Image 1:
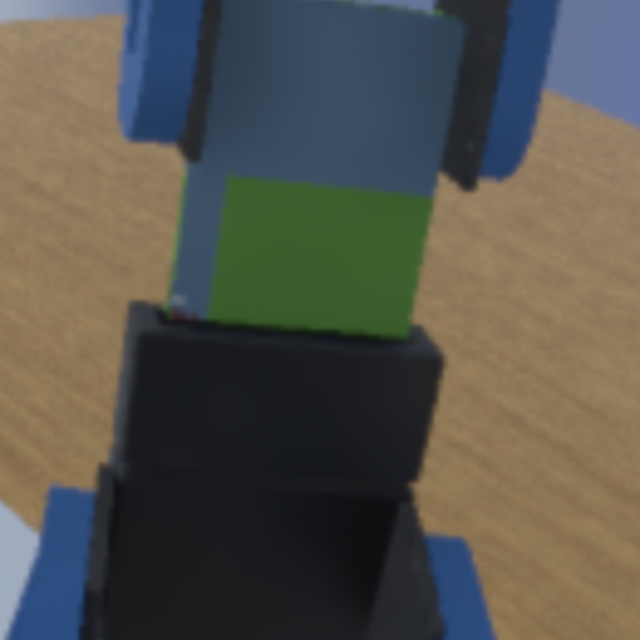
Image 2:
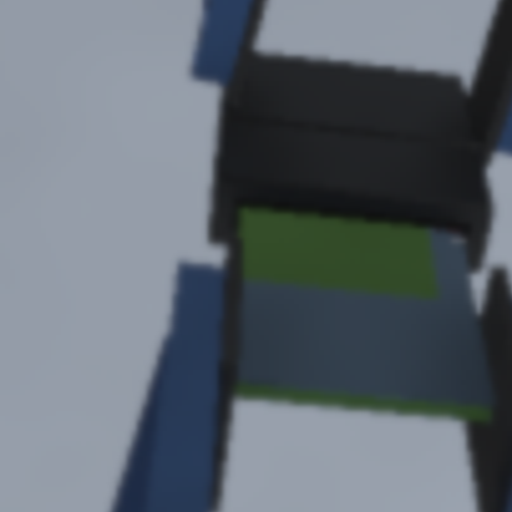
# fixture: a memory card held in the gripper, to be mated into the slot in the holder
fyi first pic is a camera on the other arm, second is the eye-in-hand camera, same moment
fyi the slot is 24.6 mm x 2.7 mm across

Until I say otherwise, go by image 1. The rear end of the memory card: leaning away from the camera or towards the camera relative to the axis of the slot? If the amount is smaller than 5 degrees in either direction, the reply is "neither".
neither
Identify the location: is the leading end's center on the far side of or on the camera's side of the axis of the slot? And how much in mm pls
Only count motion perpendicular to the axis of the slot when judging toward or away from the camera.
0 mm
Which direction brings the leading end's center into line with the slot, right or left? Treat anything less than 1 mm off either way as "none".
none
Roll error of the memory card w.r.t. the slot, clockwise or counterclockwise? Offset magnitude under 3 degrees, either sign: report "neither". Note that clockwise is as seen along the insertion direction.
neither
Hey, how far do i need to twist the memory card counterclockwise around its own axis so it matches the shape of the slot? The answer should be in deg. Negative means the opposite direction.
0
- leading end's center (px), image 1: (288, 325)
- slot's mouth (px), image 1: (287, 326)
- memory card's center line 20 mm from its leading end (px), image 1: (320, 126)
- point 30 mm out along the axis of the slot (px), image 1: (336, 23)
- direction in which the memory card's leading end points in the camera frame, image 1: [-0.11, 0.89, 0.45]
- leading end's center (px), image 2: (351, 227)
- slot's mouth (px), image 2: (351, 227)
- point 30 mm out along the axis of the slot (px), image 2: (363, 389)
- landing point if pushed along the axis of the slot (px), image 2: (351, 227)
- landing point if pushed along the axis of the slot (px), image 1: (287, 326)
